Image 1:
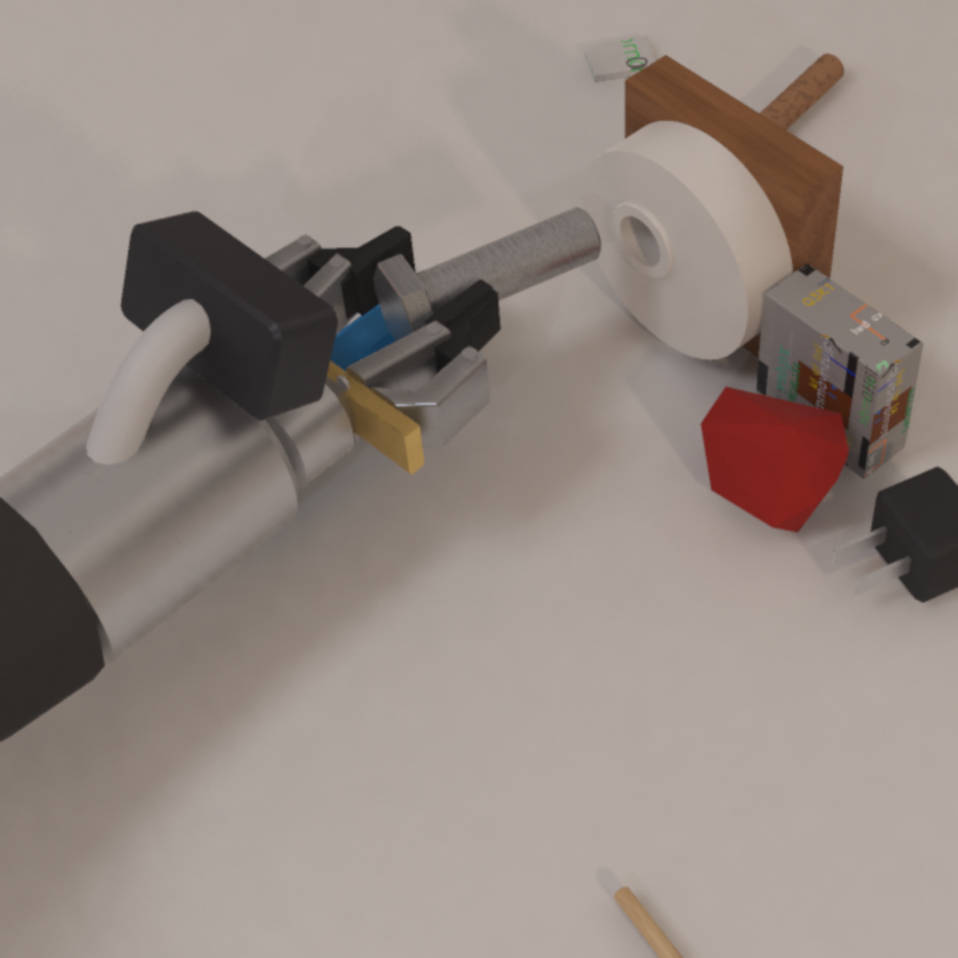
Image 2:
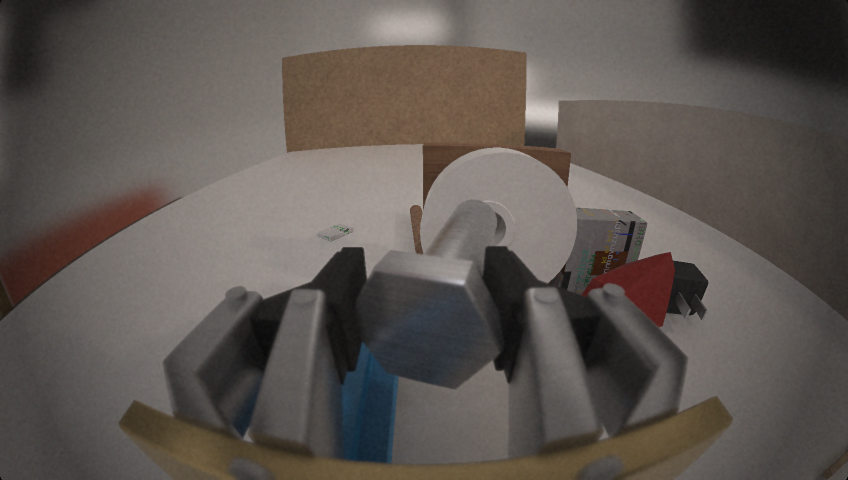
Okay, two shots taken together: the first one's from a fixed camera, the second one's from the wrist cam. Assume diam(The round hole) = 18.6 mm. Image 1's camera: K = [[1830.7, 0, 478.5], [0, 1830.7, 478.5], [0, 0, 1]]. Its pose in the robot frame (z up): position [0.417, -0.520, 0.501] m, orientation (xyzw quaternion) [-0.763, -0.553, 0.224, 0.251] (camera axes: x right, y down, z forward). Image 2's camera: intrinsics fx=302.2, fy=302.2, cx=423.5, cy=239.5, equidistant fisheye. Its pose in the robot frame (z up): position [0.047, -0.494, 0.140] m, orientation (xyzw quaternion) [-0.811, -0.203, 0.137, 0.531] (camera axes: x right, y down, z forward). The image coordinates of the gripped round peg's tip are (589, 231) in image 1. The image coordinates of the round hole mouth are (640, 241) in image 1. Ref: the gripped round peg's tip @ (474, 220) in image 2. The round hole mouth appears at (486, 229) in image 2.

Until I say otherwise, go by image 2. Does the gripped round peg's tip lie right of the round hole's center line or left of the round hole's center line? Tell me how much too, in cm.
0.4 cm left
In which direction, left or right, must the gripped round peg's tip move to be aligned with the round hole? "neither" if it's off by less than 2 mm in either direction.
Right
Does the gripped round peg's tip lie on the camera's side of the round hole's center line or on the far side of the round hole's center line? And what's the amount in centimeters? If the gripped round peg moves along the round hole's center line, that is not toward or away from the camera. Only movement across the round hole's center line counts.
1.2 cm to the camera's side
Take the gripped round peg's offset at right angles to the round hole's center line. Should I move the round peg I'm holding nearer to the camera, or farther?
I should move it farther.
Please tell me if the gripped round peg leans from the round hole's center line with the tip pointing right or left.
Right
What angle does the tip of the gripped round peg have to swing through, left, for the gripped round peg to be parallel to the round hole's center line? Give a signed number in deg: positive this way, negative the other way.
13
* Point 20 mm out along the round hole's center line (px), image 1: (594, 272)
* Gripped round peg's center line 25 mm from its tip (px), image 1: (520, 260)
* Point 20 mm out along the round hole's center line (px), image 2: (491, 248)
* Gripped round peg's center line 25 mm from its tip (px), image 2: (462, 246)
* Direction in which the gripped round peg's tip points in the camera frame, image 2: [0.31, -0.39, 0.87]
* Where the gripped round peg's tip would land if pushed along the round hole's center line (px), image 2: (471, 208)
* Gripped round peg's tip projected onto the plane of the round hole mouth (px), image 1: (625, 208)
